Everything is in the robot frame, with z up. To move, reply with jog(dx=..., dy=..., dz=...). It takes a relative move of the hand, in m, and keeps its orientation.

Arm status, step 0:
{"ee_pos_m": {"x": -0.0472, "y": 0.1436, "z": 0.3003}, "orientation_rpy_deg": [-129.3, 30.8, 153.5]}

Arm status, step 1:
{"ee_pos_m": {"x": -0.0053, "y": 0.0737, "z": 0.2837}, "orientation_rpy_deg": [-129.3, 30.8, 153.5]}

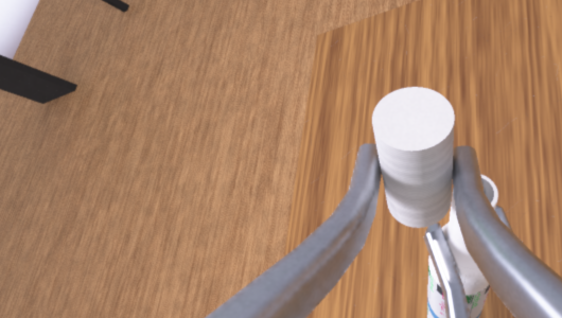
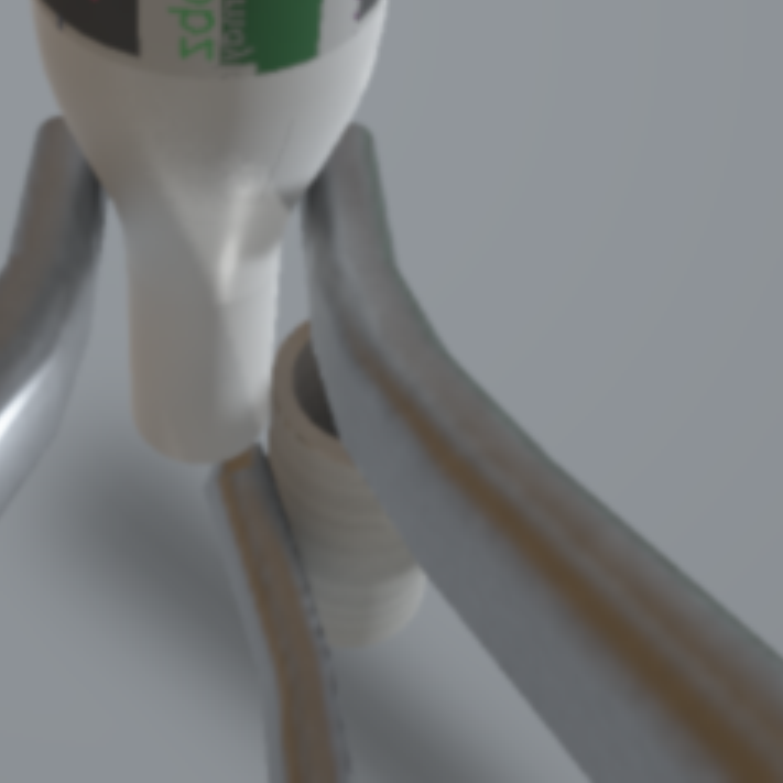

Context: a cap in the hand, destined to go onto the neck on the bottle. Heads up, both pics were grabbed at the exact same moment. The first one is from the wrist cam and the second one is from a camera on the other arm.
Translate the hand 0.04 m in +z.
jog(dx=0.0000, dy=0.0000, dz=0.0400)
